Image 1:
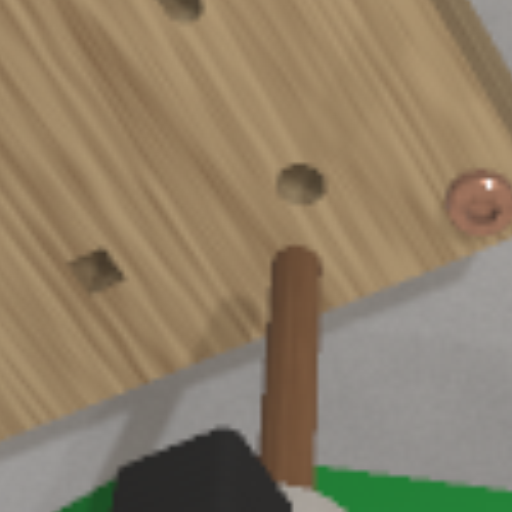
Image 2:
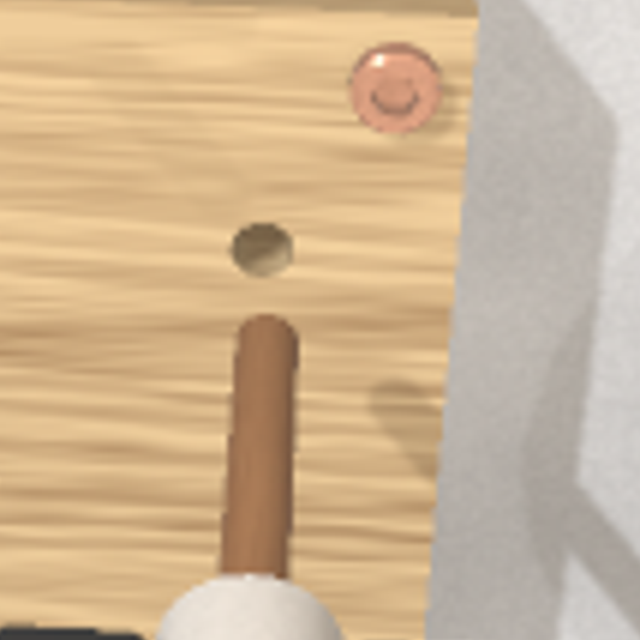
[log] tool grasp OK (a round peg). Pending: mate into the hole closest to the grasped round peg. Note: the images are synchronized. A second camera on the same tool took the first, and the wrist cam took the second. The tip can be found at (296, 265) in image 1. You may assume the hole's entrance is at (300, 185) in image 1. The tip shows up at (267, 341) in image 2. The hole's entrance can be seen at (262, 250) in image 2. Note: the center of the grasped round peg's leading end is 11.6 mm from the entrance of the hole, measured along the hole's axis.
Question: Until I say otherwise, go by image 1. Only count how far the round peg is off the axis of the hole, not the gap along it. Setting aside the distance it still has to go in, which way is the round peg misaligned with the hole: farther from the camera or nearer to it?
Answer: Farther
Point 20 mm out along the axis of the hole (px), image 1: (293, 318)
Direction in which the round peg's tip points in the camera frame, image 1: [0.10, -0.48, 0.87]
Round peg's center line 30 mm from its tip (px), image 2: (252, 611)
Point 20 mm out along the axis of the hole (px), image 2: (253, 404)
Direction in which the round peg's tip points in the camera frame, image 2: [0.05, -0.51, 0.86]
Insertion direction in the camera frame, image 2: [0.05, -0.51, 0.86]
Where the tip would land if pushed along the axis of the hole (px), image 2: (271, 255)
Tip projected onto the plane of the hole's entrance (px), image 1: (300, 191)
